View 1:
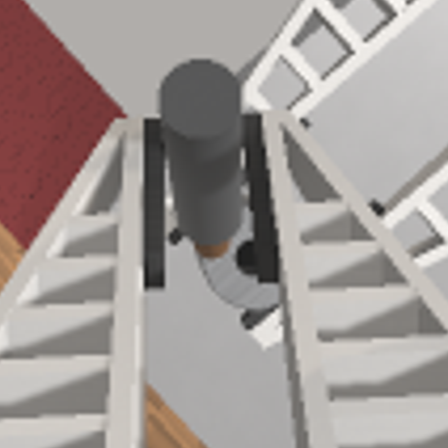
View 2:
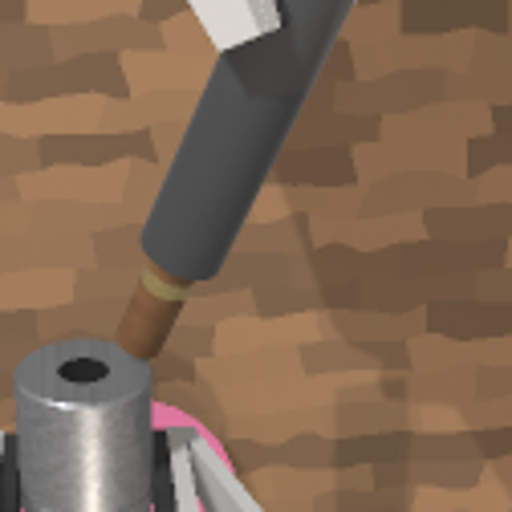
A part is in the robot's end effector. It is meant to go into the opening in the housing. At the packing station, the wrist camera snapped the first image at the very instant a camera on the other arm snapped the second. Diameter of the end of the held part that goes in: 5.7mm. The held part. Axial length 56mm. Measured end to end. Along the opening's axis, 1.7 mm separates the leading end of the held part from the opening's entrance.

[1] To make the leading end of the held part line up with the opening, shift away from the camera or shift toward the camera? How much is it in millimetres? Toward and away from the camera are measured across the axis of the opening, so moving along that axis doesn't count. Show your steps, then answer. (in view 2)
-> Tip at (137, 343), opening at (83, 370)
Gap along the axis ≈ 1.7 mm
Pushed straight in, it lands at (137, 356)
Its miss has a component of 13.9 px away from the camera
Scale that way ≈ 4.15 px/mm
Offset = 13.9 / 4.15 = 3.3 mm
Final answer: Toward, 3.3 mm

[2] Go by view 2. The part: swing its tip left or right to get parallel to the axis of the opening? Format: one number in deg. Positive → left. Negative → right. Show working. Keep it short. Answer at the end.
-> Tip at (137, 343)
30 mm back along its center line: (237, 130)
If it were straight, that would be at (137, 90)
The difference has a component of 97.9 px right
At about 9.61 px/mm, that's 97.9 / 9.61 = 10.2 mm
Its rear end leans asin(10.2 / 30) = 20° that way, so its tip points left
Final answer: -20

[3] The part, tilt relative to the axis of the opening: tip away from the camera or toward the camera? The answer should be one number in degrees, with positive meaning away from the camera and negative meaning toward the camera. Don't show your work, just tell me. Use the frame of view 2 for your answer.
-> 12
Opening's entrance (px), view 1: (254, 257)
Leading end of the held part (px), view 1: (211, 241)
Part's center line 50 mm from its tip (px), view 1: (202, 117)
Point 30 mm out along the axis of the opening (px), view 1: (274, 282)
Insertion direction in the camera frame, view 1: [-0.07, -0.02, 1.00]
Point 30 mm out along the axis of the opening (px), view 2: (77, 118)
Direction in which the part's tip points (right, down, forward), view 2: [-0.33, 0.68, 0.66]
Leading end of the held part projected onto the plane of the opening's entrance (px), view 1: (211, 240)
